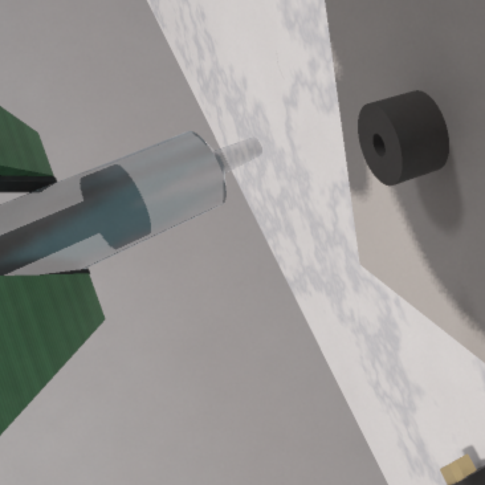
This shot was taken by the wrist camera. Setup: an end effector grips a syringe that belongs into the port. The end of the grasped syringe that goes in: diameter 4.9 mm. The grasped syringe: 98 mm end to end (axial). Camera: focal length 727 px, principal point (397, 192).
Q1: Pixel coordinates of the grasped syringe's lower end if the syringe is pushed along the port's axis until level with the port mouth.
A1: (373, 112)
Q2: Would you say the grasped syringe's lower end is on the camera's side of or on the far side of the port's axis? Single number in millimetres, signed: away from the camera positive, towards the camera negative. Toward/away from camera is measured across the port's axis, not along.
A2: -2.1
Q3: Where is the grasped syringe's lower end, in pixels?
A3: (256, 146)
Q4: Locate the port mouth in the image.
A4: (379, 145)
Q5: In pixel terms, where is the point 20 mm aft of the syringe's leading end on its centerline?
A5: (164, 185)
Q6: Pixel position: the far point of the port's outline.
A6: (373, 146)
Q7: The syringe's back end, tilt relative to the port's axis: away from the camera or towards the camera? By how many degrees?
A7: 8° towards
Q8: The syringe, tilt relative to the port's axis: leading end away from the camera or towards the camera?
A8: Away
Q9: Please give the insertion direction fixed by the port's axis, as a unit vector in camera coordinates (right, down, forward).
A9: [0.84, -0.29, 0.45]
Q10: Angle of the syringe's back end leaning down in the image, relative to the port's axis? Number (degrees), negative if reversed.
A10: 7
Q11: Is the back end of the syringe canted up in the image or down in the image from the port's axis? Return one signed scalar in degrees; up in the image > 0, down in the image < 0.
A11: -7
